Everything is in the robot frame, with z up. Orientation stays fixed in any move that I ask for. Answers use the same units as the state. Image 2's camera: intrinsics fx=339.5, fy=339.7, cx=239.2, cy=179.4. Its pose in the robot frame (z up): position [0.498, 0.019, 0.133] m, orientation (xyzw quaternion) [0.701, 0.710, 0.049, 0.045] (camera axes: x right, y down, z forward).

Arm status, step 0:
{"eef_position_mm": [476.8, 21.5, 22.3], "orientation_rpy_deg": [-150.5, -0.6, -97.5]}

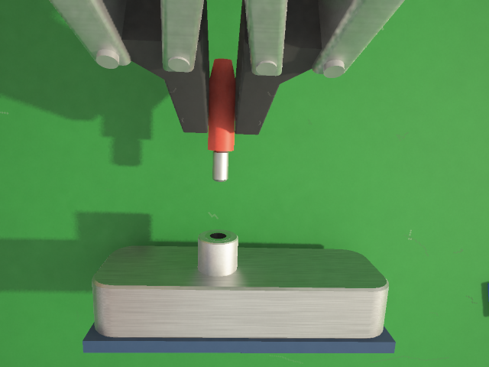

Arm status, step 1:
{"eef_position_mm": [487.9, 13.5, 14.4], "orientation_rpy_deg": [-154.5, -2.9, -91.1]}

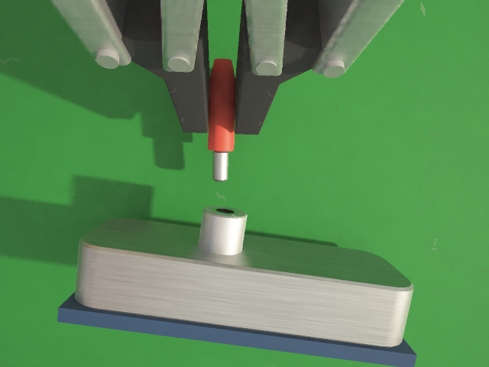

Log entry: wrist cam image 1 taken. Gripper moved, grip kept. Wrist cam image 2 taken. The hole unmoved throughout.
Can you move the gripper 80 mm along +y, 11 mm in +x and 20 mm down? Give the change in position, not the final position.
[11.0, 80.0, -20.0]
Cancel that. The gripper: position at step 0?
[476.8, 21.5, 22.3]
